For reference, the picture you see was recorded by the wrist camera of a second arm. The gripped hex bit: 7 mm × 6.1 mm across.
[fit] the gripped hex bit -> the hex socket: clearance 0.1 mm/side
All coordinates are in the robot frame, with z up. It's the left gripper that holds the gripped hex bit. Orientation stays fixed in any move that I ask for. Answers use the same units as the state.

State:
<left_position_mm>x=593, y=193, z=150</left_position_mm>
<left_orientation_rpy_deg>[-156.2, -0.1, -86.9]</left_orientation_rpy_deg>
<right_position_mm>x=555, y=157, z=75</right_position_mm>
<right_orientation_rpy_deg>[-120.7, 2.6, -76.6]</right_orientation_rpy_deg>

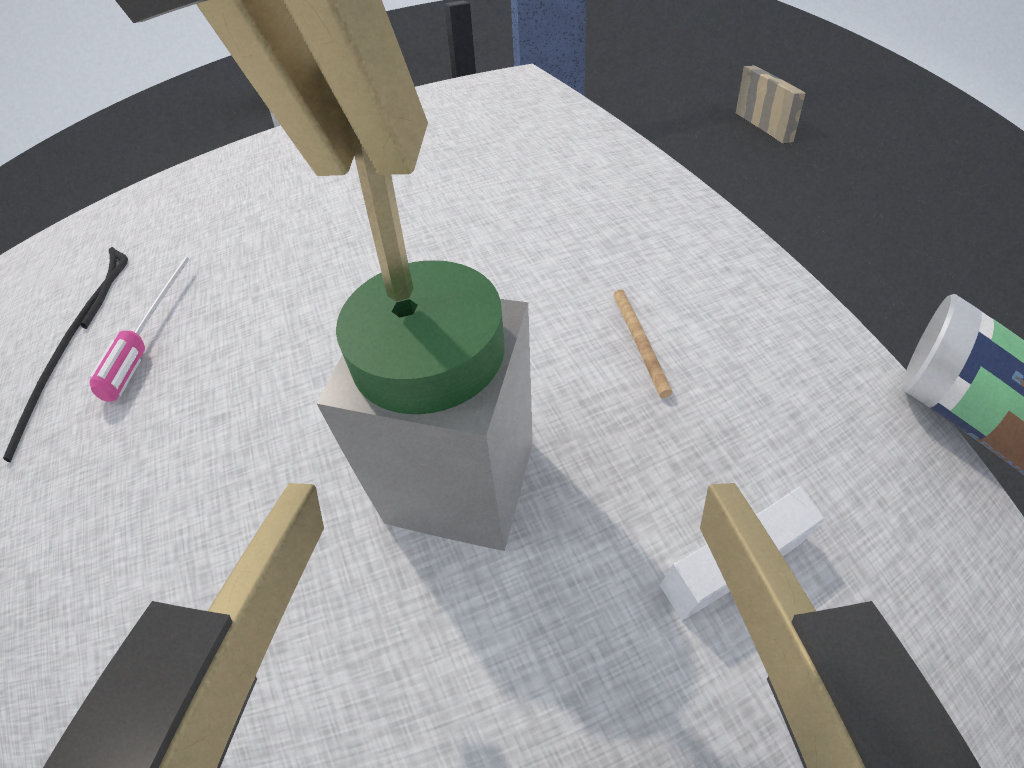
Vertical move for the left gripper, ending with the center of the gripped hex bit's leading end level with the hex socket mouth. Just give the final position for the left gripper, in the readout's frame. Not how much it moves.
x=593, y=193, z=145
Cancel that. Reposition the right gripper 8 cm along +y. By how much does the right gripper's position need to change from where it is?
x=0, y=80, z=0
